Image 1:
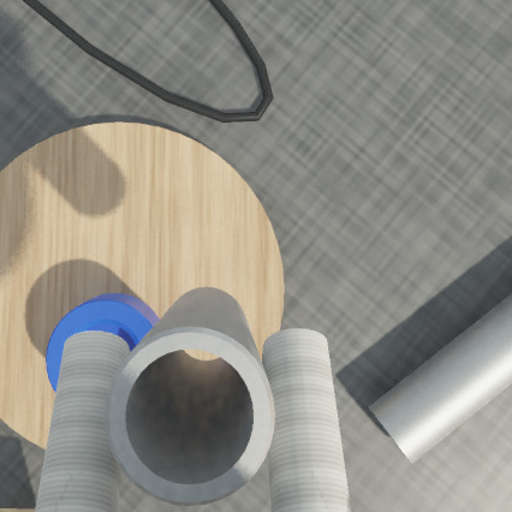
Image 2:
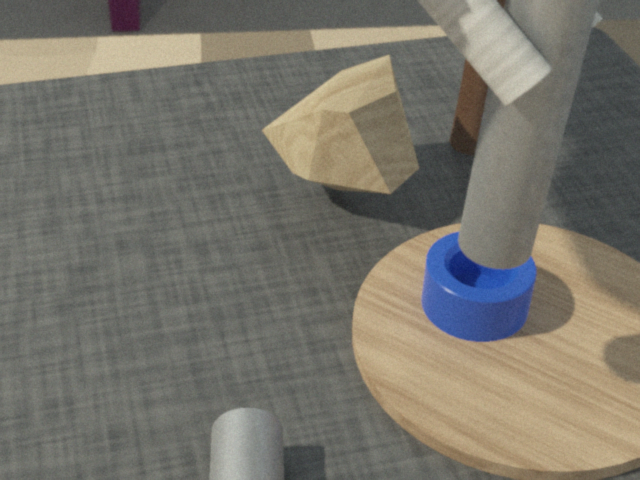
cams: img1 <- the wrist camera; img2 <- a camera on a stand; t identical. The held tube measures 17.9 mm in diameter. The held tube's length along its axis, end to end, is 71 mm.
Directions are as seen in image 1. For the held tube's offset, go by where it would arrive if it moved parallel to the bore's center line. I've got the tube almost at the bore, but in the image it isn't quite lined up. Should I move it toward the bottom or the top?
bottom
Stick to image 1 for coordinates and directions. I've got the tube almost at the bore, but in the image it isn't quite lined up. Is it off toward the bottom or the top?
top
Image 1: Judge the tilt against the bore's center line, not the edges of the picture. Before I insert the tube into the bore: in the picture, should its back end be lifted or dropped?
Dropped
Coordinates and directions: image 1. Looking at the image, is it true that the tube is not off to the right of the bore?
No
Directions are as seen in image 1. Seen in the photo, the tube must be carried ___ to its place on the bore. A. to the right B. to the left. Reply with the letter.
B
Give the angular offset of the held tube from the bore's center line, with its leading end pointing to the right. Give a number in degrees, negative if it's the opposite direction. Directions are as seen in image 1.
0
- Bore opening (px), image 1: (103, 358)
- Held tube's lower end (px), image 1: (206, 328)
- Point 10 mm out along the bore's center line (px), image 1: (96, 367)
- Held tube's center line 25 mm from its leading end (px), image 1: (202, 346)
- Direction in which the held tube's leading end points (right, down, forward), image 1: [0.01, 0.16, 0.99]
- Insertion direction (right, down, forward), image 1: [0.01, 0.12, 0.99]
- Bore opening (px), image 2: (481, 263)
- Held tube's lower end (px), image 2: (495, 244)
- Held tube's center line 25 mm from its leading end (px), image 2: (514, 160)
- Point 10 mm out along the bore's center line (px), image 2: (485, 237)
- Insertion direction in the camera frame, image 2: [-0.03, 0.77, 0.63]
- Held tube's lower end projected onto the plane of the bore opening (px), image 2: (477, 342)
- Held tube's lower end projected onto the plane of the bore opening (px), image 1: (209, 307)
